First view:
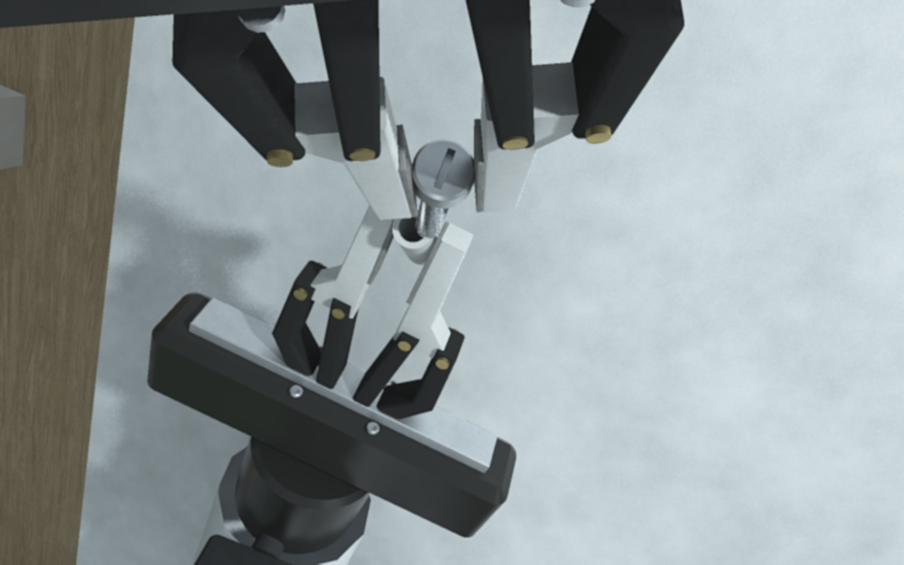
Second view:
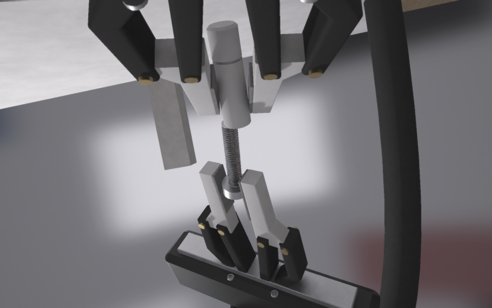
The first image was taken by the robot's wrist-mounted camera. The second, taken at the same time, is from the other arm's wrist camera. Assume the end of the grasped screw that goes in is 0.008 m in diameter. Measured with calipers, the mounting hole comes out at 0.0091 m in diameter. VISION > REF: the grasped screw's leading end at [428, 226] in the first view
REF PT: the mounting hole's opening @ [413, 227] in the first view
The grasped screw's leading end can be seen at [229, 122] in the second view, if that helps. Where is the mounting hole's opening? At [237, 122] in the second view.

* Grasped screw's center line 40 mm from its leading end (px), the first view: [441, 180]
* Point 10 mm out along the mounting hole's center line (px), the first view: [410, 222]
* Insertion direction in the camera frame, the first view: [0.02, 0.09, 1.00]
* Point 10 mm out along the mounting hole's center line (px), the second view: [240, 140]
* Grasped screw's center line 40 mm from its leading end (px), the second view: [235, 180]
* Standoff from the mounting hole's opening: 0.8 mm
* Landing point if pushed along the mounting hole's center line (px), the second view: [228, 121]
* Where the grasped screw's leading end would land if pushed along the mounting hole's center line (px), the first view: [428, 227]
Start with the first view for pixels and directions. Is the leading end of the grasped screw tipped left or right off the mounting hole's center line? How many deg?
Left, 8°
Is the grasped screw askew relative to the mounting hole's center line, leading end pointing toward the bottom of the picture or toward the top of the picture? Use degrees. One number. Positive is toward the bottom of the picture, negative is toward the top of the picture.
6
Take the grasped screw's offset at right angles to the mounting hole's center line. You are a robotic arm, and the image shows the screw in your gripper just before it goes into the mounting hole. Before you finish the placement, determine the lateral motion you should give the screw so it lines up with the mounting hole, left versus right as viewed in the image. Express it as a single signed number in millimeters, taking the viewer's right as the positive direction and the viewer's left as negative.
-4.7 mm
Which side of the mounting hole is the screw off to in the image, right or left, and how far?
Right, 4.7 mm
